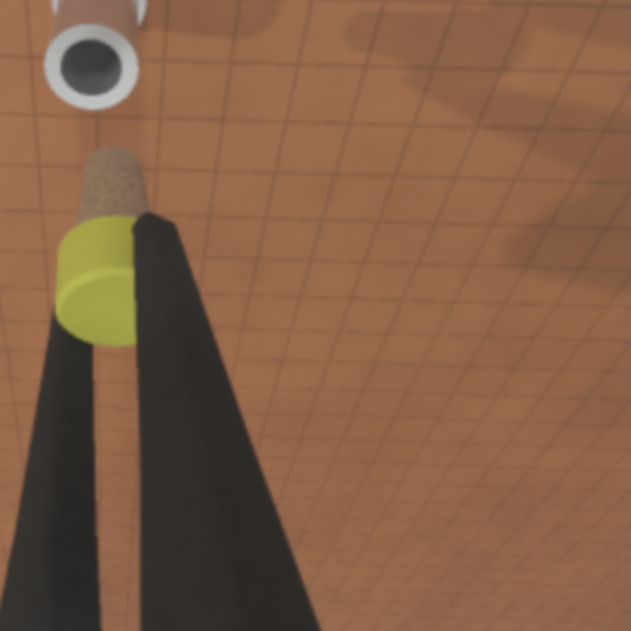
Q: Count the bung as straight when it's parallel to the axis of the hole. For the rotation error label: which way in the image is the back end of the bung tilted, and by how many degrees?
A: Right, 3°
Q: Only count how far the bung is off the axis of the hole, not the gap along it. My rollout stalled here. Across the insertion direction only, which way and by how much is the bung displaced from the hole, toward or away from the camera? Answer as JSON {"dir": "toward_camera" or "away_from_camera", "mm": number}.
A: {"dir": "away_from_camera", "mm": 4.2}
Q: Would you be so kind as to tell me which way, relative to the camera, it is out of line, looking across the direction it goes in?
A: Away from the camera
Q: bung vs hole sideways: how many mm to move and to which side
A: 6.7 mm, left
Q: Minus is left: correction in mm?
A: -6.7 mm
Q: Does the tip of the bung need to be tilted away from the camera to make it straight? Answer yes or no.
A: yes
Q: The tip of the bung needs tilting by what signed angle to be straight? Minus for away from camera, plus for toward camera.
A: -3°
